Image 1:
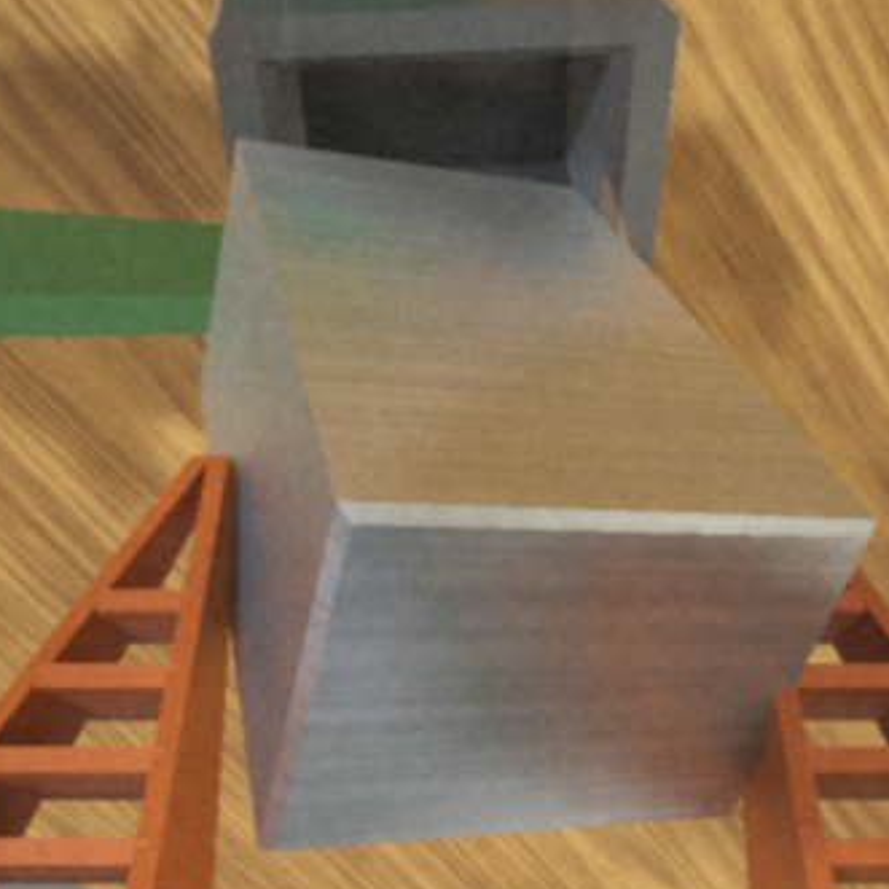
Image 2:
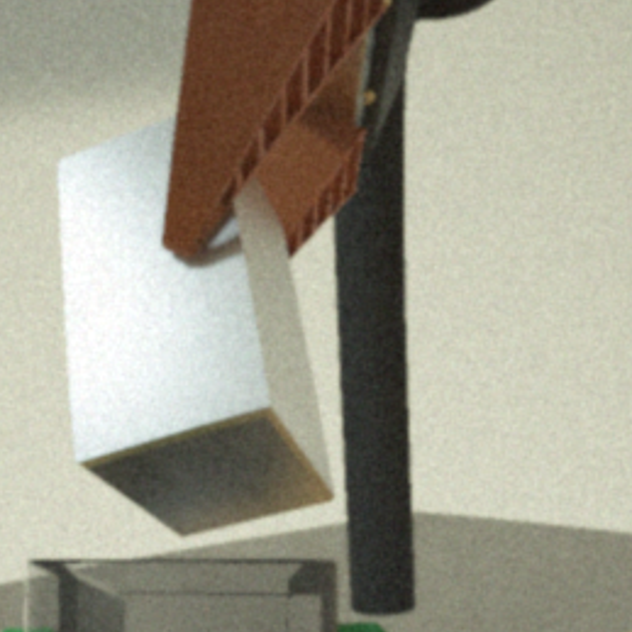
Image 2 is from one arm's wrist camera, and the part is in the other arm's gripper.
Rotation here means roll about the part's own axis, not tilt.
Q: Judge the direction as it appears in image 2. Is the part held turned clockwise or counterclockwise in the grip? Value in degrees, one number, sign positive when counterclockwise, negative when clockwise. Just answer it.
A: 14
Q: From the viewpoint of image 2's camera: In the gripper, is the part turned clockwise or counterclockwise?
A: Counterclockwise
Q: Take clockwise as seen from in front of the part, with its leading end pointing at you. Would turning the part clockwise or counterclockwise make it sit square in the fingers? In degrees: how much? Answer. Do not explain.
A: 14° clockwise
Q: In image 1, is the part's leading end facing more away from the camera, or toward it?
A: Away
